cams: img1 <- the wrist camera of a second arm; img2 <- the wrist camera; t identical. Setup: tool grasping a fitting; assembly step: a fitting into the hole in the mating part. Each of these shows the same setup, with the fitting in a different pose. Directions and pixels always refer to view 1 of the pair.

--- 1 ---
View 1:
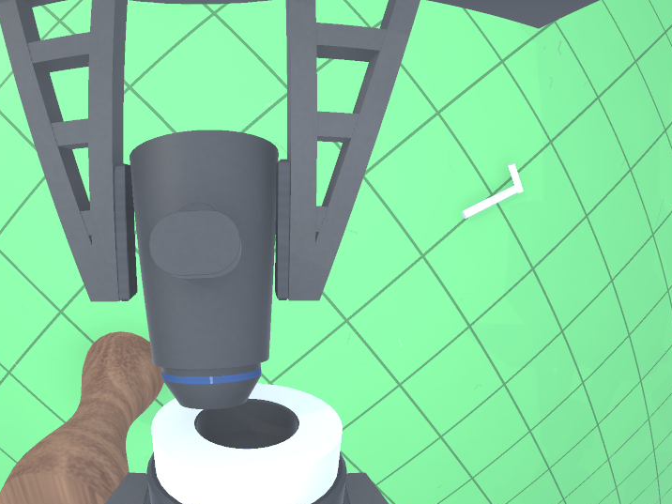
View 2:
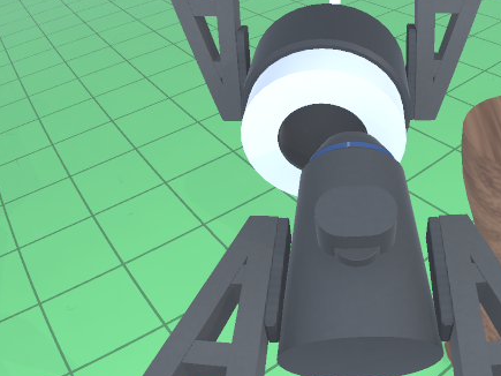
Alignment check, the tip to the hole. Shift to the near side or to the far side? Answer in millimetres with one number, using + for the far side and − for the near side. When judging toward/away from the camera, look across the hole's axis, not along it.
1.0

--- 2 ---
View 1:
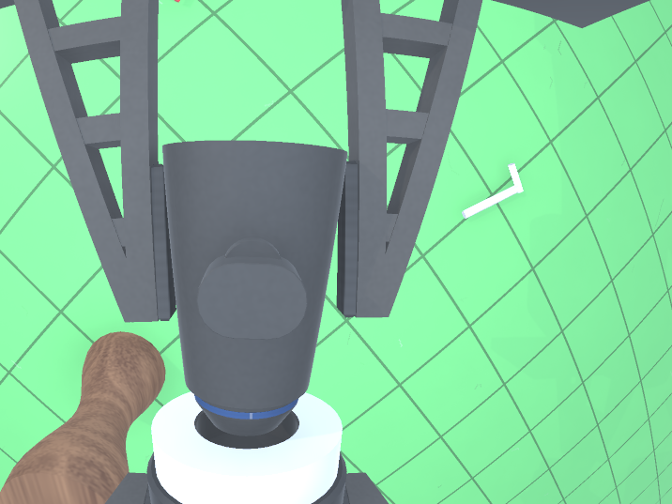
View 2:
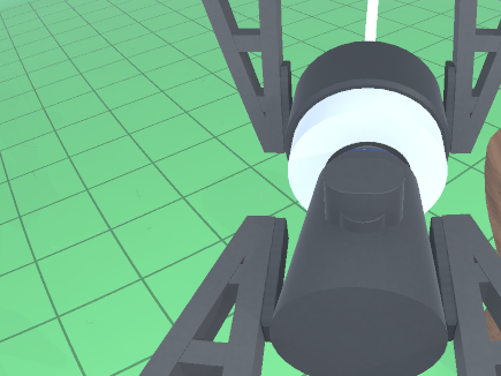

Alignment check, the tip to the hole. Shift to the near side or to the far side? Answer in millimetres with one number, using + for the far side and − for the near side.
4.3

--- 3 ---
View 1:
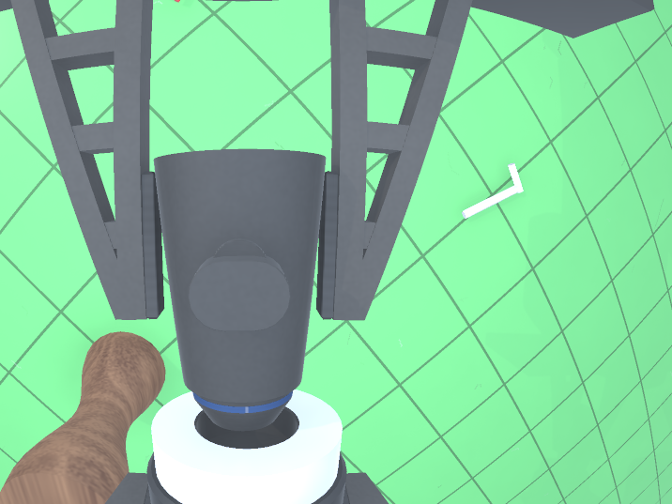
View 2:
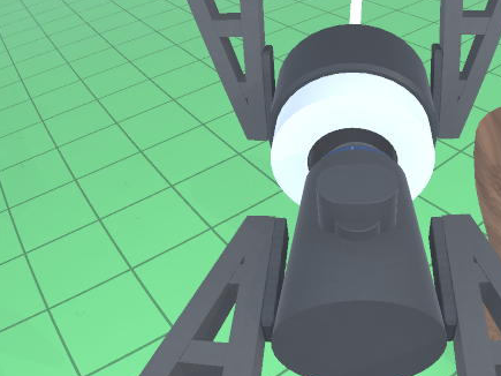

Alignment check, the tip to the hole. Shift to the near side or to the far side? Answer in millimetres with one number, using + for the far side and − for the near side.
1.7

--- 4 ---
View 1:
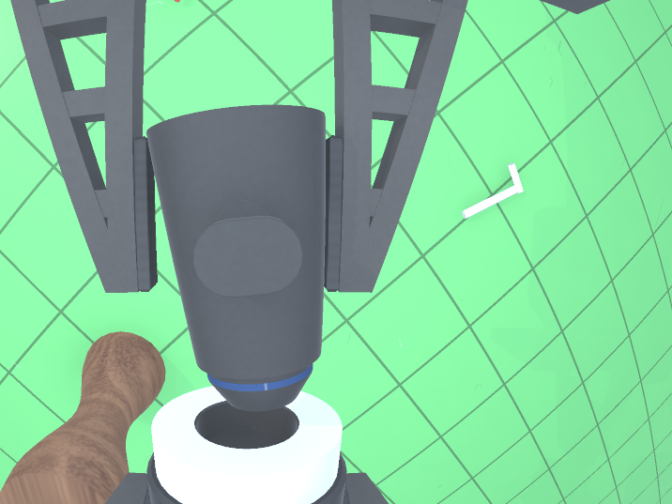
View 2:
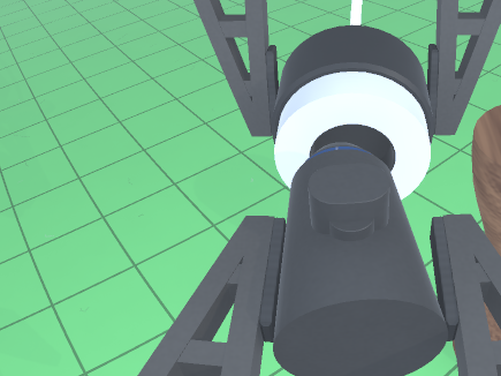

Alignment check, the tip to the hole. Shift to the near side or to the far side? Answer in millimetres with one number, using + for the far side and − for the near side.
4.0

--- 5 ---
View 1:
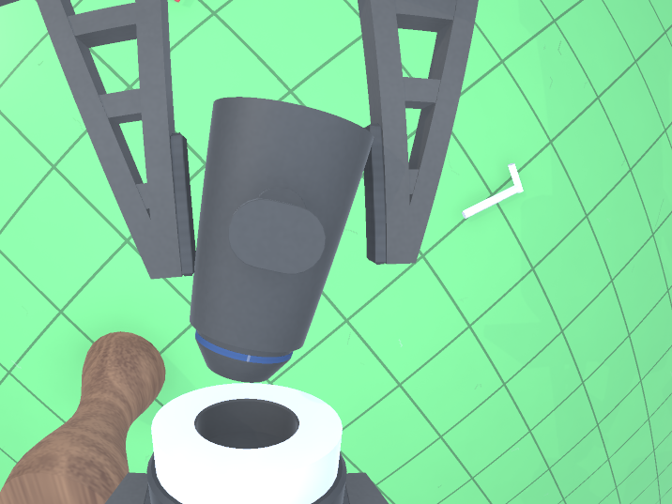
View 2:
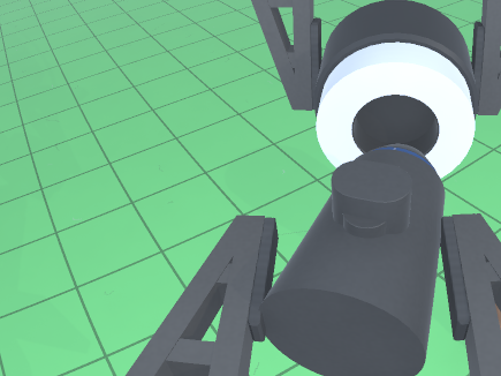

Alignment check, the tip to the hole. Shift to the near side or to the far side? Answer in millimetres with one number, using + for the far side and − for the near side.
-1.3

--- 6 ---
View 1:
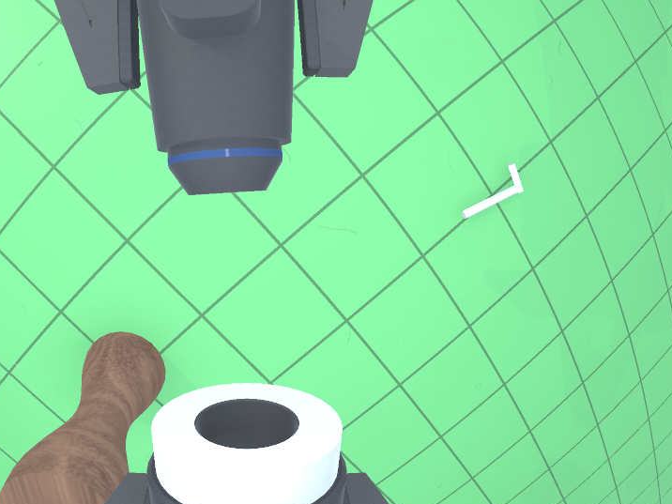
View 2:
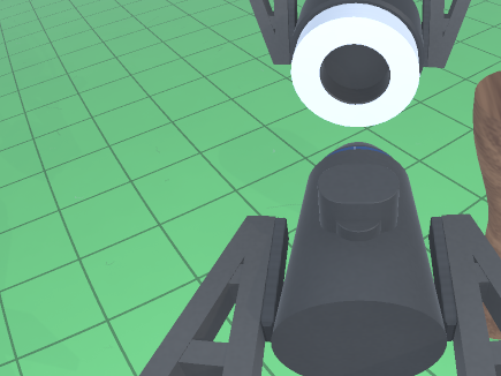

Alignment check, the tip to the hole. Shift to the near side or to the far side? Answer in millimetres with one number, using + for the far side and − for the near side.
2.9
